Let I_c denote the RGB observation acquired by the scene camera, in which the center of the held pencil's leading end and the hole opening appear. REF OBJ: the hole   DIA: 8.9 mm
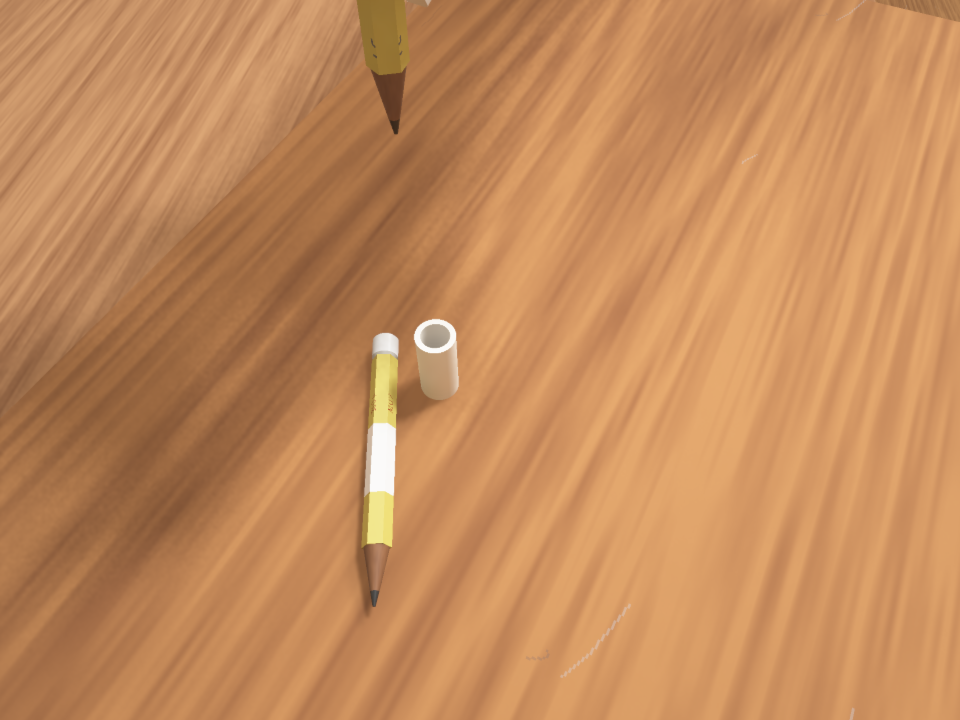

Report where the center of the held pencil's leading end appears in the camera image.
(396, 133)
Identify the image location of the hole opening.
(435, 336)
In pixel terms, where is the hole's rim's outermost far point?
(433, 323)
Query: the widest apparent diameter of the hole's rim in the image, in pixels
31 px
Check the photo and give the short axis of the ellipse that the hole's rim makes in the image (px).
24 px
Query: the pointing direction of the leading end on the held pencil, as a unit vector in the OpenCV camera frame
[0.00, 0.59, 0.81]
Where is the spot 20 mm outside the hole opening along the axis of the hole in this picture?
(430, 292)
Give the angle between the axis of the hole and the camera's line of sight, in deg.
36°
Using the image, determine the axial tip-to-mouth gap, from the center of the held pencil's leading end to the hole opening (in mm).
72.6 mm
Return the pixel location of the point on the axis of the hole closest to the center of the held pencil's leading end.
(415, 130)
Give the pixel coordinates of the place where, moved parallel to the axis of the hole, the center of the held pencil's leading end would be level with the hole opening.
(421, 338)
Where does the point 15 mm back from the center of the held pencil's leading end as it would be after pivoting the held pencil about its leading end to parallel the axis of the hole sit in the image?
(388, 68)
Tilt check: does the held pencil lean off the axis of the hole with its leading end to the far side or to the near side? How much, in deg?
Near side, 2°
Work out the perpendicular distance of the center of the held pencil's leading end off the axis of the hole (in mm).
4.0 mm
